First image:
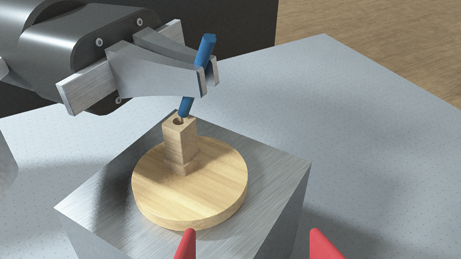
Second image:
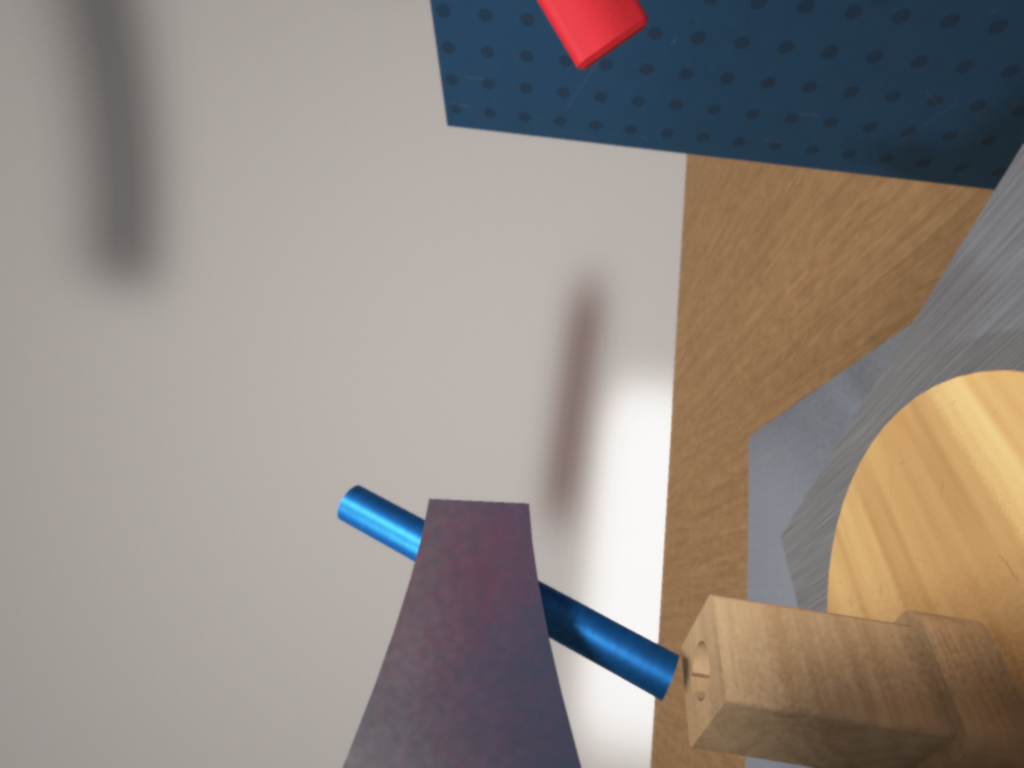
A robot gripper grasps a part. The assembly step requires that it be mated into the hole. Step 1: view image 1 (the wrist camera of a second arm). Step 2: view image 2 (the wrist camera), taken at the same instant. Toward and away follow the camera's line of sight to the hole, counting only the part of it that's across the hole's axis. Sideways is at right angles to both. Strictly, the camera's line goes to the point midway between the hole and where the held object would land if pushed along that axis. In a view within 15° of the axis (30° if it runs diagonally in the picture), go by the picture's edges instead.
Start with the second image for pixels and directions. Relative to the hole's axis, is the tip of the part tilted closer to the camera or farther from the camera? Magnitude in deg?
Closer, 10°
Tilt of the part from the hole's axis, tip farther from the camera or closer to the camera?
Closer
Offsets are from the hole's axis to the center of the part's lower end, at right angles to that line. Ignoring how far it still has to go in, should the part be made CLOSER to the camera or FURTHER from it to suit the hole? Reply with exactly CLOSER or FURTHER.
CLOSER
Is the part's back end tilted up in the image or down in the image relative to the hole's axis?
Up
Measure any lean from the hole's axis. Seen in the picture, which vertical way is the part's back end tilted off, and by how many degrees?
Up, 19°
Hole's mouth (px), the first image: (178, 121)
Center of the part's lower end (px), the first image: (183, 113)
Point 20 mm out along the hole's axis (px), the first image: (176, 94)
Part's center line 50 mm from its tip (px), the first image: (203, 54)
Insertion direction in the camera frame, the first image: [0.00, 0.77, 0.64]
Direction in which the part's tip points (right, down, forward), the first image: [-0.32, 0.59, 0.74]
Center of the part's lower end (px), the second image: (670, 677)
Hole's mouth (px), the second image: (700, 670)
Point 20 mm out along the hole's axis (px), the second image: (564, 648)
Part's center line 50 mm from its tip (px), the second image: (401, 530)
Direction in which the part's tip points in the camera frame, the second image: [0.87, 0.36, -0.33]
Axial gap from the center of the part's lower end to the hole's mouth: 3.3 mm
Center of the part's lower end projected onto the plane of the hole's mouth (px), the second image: (692, 681)
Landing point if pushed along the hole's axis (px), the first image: (183, 117)
